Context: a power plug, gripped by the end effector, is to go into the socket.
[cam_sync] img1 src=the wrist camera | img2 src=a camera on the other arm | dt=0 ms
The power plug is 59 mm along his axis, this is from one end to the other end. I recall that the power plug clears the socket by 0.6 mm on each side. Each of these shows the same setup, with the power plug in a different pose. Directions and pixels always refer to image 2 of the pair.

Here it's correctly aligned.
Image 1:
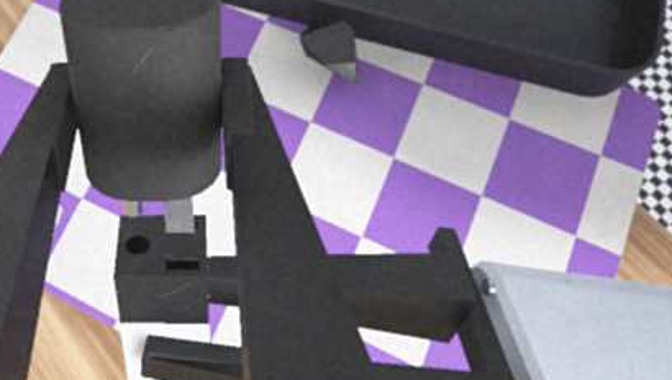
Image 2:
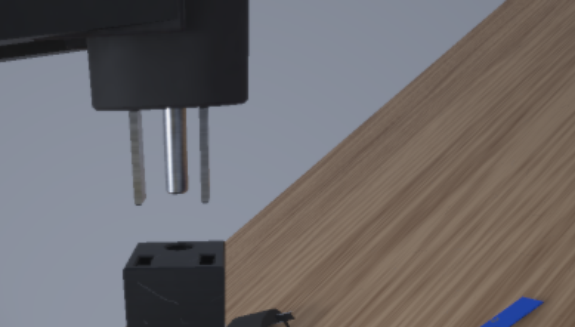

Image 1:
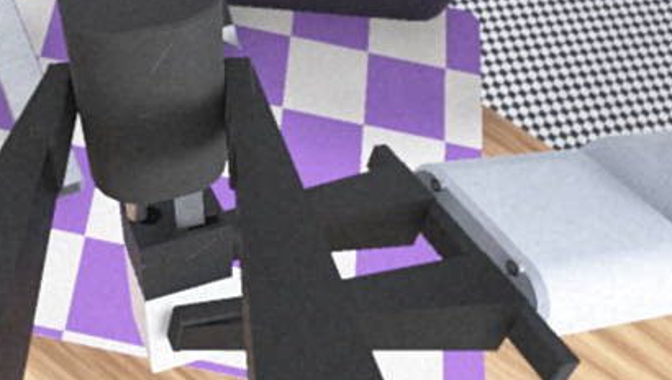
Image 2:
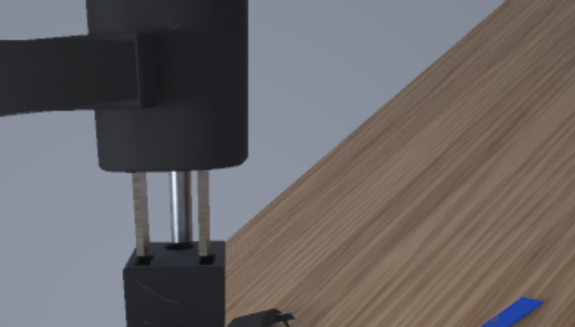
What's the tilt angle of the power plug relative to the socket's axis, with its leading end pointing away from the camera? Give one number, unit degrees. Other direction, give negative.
-1
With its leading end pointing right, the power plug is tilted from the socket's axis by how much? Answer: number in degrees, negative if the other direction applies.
0
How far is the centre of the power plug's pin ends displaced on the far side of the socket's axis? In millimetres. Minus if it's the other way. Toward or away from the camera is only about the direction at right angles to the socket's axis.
2.7
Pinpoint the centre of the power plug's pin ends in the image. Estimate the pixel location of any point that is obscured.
(178, 248)
